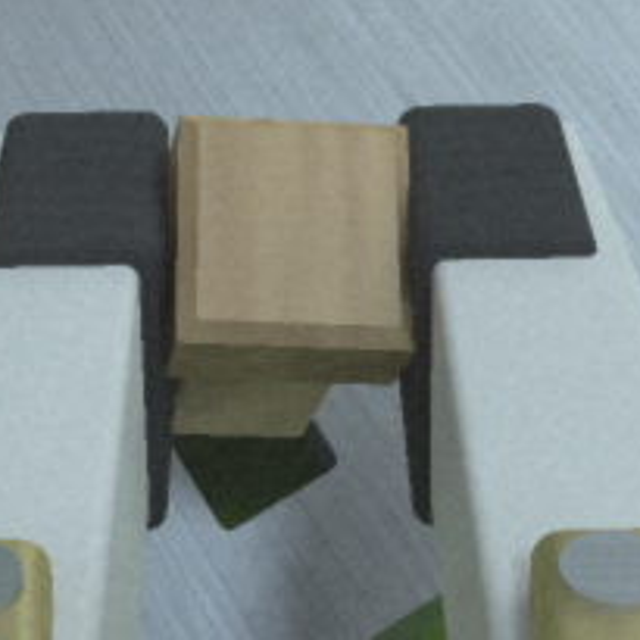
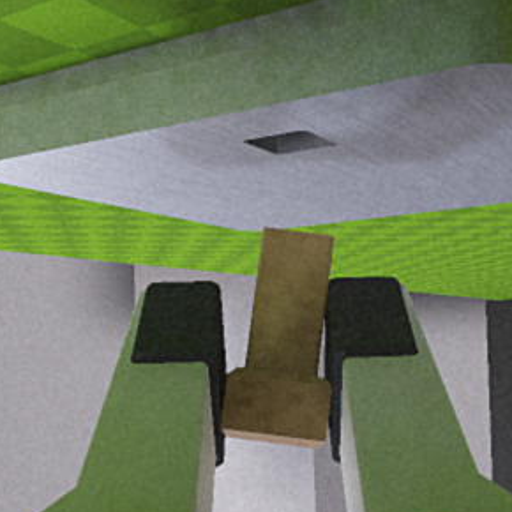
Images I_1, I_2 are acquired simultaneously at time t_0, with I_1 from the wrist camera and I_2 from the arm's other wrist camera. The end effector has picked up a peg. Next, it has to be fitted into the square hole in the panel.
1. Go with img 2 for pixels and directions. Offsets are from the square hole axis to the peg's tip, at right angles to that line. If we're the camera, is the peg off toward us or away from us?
away from us
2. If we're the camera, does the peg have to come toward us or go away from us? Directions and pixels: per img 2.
toward us
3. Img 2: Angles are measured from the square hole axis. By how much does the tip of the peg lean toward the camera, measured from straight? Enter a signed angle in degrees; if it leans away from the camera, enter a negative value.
-5°
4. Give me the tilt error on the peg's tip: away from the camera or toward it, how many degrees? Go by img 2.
Away from the camera, 5°
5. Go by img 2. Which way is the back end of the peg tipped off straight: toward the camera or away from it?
The back end is tipped toward the camera.
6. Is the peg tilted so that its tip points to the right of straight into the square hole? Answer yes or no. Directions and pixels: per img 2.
yes
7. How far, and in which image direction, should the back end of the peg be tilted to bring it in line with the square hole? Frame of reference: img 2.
9° to the right
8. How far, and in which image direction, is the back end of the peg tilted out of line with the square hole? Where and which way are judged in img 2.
9° to the left
